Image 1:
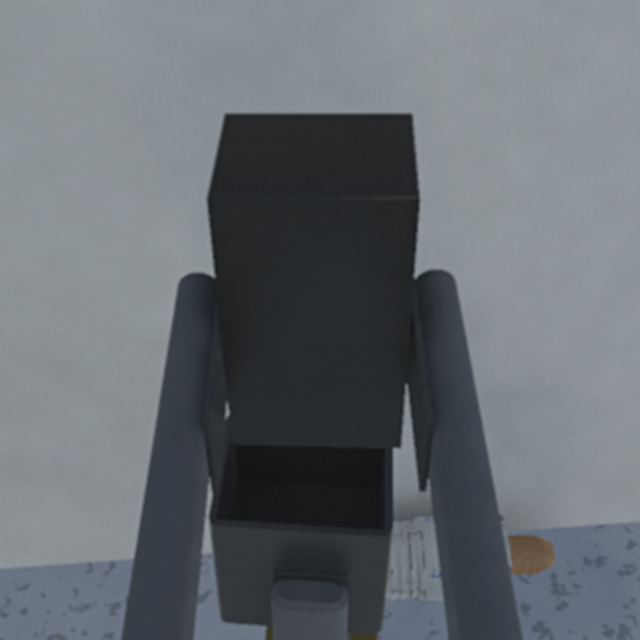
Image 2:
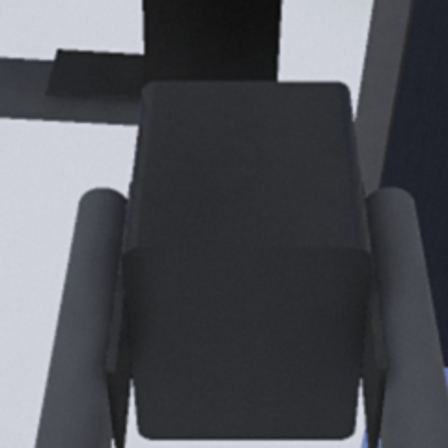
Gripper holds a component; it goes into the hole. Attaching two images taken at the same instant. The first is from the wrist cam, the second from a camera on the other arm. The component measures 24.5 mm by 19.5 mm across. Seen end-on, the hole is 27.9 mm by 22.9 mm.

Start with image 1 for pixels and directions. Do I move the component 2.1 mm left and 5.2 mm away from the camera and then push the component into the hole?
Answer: Yes. It's already straight, so go ahead.
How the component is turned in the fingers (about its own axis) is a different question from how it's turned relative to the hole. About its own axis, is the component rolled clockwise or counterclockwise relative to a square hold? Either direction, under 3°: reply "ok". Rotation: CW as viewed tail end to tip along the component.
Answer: ok
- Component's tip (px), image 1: [318, 398]
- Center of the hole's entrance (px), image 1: [304, 470]
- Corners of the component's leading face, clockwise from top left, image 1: [244, 353], [397, 356], [401, 449], [232, 445]
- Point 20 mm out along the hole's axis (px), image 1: [304, 389]
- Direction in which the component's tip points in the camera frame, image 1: [0.03, 0.75, 0.66]
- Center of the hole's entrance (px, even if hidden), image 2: [246, 179]
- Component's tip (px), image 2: [211, 65]
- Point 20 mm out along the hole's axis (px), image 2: [246, 93]
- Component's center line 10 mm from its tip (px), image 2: [213, 30]
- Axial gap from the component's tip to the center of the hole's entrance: 23.4 mm
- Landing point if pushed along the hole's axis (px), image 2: [207, 164]
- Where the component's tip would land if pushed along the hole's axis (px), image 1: [317, 494]
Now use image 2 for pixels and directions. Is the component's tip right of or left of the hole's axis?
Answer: Left
